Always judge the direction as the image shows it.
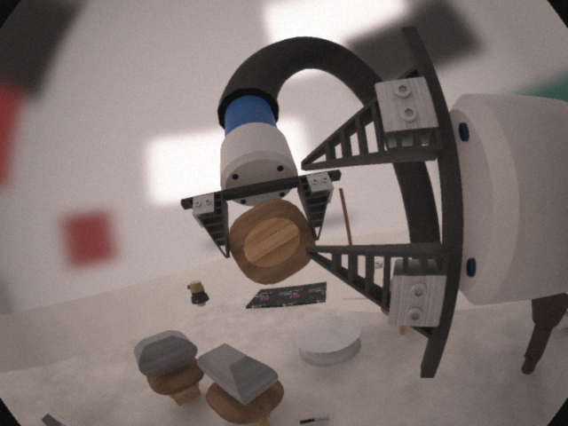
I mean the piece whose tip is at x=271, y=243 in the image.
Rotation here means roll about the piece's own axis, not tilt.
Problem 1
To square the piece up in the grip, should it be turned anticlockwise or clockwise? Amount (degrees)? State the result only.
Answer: 20° clockwise
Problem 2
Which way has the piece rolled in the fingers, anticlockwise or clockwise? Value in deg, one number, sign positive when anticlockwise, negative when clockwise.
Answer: 20
